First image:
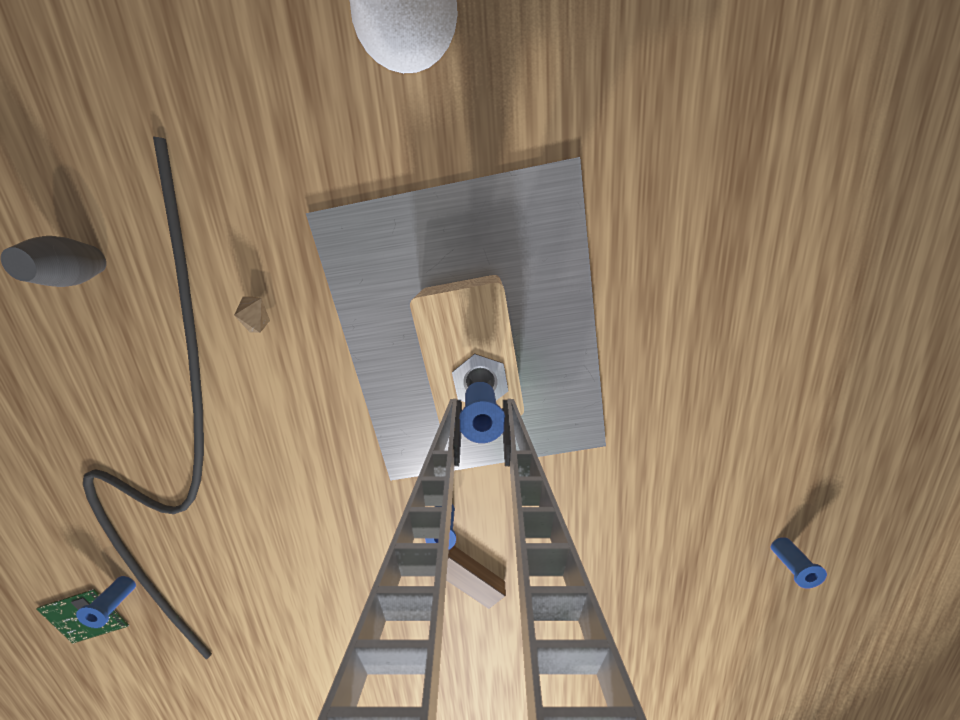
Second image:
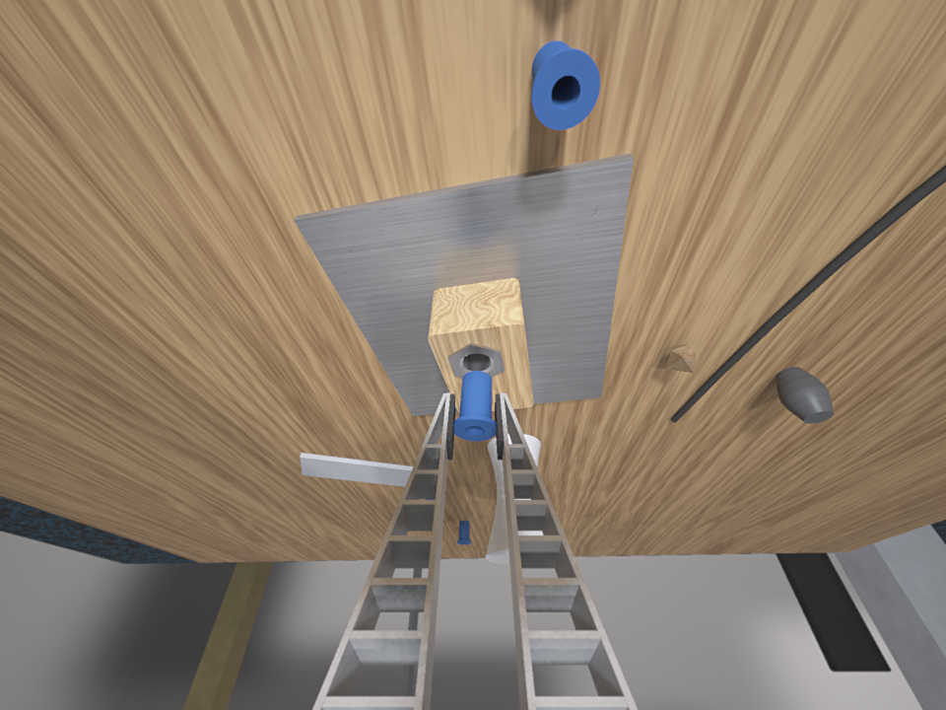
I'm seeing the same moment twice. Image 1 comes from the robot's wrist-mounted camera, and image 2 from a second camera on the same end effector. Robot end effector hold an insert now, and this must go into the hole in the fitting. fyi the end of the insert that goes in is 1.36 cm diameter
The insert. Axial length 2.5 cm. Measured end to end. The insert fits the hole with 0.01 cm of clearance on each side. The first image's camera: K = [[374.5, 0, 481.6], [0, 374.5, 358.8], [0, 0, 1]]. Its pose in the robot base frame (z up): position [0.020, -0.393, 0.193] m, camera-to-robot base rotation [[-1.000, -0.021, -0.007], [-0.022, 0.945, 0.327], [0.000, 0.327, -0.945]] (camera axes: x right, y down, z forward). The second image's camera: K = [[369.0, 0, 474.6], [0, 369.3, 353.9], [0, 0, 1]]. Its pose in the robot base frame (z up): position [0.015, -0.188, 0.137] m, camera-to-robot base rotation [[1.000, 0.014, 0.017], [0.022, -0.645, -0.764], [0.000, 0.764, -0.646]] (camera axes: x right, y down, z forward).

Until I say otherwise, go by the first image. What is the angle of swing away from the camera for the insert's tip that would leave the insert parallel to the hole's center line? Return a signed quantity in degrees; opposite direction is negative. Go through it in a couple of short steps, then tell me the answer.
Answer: If it were straight, the insert would be seen about 25° from end-on
It's seen about 25° from end-on
Its tail end leans 25 - 25 = 0°
Answer: 0
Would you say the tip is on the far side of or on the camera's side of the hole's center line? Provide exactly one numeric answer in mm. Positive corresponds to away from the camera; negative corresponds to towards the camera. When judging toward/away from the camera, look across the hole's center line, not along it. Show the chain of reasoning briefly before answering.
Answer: The first image: tip at (479, 395), hole at (480, 382)
The second image: tip at (477, 380), hole at (476, 364)
Let g be the gap along the axis, d the offset away from the first image's camera, and s the offset to the right in the first image
s ≈ -0.1 mm
In the first image it looks 6.1 mm out along the axis: 0.38 g + 0.92 d = 6.1
In the second image it looks 6.9 mm out along the axis: 0.78 g - 0.62 d - 0.01 s = 6.9
Solving: g = 10.6 mm, d = 2.2 mm
Answer: 2.2
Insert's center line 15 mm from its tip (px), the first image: (481, 410)
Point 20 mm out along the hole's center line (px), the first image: (480, 400)
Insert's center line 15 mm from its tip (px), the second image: (475, 408)
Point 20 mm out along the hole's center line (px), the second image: (476, 400)
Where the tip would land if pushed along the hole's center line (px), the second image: (477, 361)
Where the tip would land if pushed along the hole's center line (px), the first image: (480, 386)
